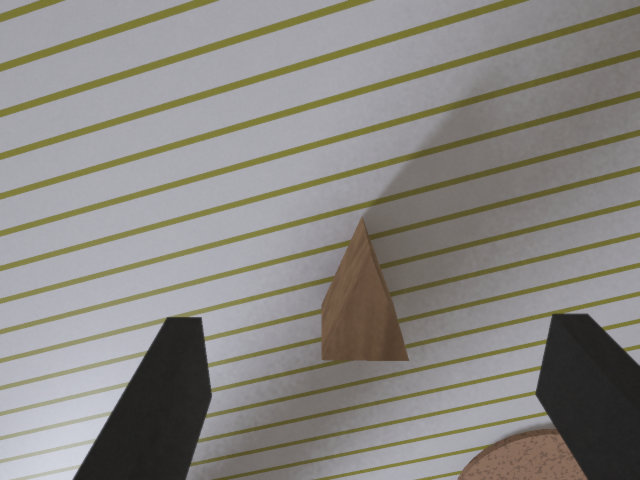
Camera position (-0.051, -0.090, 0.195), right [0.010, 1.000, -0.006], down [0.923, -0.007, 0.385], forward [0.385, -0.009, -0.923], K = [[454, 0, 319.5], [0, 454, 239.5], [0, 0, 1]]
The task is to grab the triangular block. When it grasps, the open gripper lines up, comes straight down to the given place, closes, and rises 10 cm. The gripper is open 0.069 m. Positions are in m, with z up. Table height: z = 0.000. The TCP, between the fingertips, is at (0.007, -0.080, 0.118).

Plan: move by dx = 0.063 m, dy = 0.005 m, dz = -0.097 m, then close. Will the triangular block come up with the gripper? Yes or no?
Yes

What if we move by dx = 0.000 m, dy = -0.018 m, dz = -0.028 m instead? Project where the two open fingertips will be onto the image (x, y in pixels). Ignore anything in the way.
(165, 291) and (426, 288)
